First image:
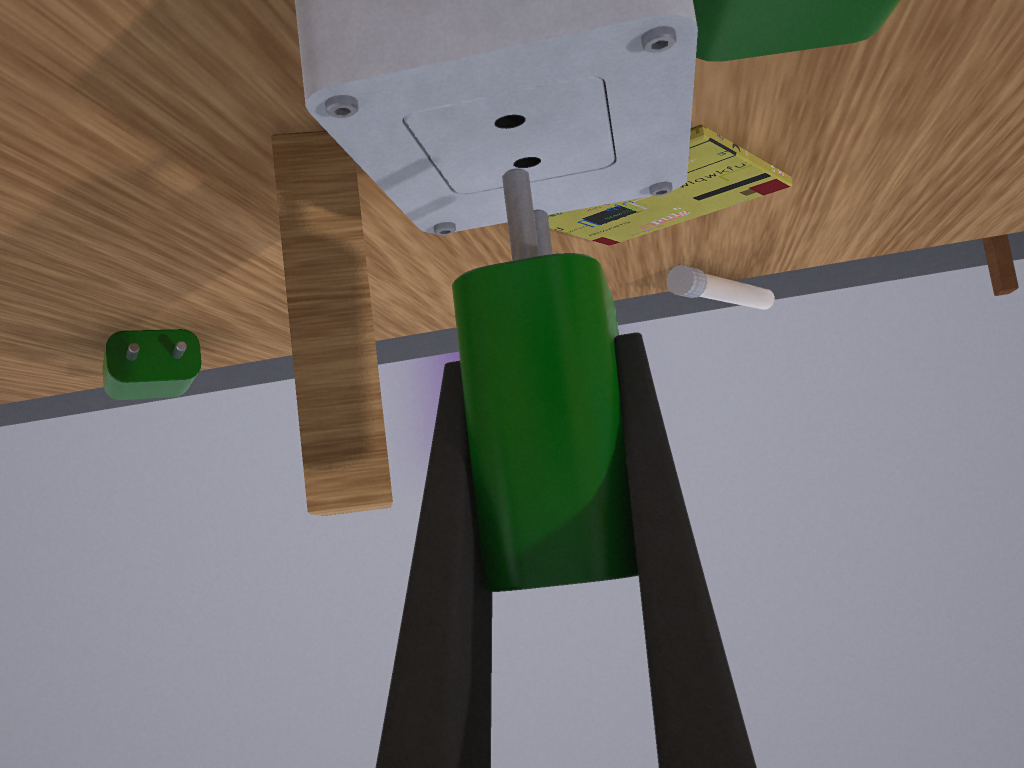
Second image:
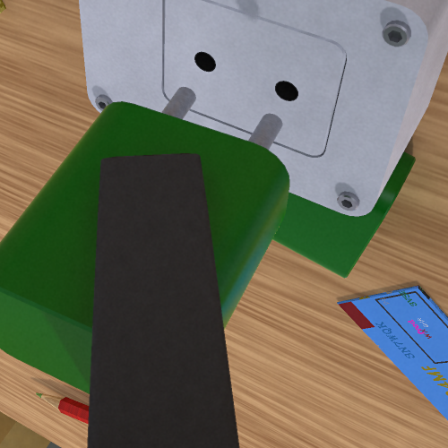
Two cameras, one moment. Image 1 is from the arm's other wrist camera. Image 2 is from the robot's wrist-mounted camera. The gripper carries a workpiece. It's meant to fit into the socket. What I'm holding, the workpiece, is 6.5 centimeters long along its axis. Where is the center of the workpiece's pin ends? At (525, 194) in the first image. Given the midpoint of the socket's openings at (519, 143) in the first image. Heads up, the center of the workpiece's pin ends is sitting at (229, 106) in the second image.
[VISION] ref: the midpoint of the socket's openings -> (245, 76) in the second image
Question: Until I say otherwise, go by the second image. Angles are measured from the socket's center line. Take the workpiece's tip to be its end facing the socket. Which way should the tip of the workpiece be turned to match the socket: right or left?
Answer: Right
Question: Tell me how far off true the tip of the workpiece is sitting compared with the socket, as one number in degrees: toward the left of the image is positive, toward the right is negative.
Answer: 3°
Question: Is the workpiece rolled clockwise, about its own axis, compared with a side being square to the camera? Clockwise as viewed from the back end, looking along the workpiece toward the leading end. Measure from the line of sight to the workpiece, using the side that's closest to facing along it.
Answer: no
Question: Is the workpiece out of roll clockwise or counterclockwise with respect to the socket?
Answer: counterclockwise
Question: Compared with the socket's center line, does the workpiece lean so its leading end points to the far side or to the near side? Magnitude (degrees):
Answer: far side, 1 deg
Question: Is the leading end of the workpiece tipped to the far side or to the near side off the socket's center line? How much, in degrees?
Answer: far side, 1 deg
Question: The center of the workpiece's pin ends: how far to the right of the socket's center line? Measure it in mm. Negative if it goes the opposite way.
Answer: +1
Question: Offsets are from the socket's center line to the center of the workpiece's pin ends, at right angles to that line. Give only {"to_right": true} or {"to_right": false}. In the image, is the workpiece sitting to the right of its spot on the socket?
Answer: {"to_right": true}
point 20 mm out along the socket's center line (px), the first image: (534, 253)
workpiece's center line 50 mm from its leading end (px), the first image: (563, 484)
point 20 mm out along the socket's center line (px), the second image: (200, 135)
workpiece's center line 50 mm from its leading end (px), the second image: (111, 287)
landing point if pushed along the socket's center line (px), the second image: (250, 78)
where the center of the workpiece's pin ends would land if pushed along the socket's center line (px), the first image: (518, 140)
